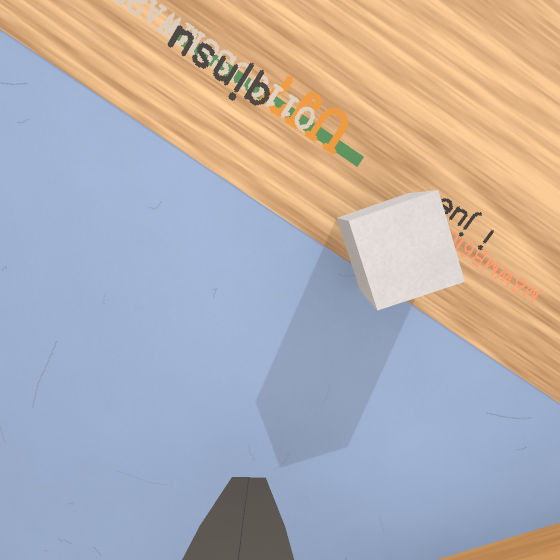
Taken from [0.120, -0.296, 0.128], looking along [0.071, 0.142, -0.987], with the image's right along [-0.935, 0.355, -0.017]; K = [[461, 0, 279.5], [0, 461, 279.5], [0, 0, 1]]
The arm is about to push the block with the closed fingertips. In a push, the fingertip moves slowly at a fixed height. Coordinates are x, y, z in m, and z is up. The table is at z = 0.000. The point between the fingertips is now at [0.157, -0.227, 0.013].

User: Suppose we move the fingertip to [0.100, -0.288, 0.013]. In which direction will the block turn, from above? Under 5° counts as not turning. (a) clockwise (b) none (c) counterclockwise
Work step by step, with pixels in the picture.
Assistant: The push goes from [250, 491] to [374, 205].
In the picture, it goes mostly up.
The center of mass is at [394, 246].
The push's line passes left of the center of mass.
Pushing up, left of the center of mass, turns it clockwise.
Answer: a

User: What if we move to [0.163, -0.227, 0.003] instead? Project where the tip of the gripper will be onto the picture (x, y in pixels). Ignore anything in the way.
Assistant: [233, 478]

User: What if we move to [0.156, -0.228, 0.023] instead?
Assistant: [251, 513]

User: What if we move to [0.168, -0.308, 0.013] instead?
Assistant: [92, 229]
